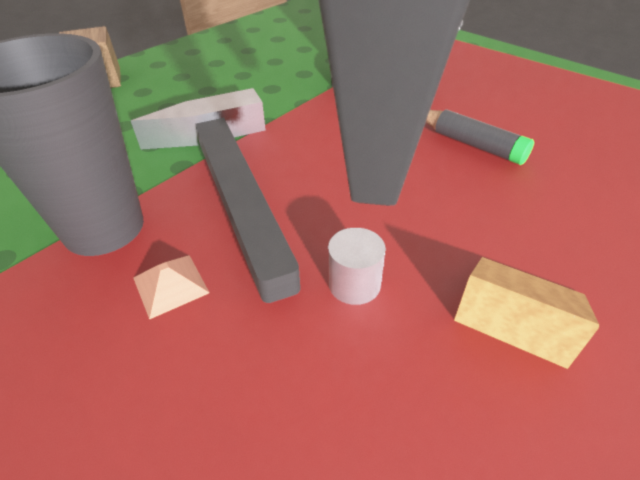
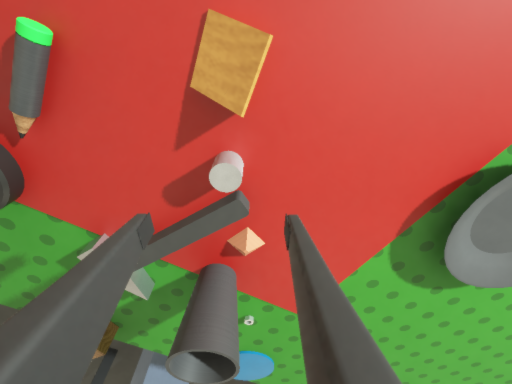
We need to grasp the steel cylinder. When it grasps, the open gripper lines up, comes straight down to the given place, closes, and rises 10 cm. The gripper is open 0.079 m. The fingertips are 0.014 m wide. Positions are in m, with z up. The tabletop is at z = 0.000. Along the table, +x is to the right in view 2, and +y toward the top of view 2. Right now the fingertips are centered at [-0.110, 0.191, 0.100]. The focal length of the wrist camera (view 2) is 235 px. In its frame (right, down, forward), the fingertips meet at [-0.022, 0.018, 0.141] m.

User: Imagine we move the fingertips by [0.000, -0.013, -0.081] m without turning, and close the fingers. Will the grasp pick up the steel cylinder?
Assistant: Yes

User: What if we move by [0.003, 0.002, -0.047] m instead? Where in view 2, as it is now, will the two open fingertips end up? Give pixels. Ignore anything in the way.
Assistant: [179, 182] and [282, 183]

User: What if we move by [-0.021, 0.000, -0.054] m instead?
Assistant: [151, 180] and [250, 180]

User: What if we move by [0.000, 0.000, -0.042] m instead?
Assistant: [173, 187] and [278, 188]

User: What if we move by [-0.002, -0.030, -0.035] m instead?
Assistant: [175, 224] and [274, 225]
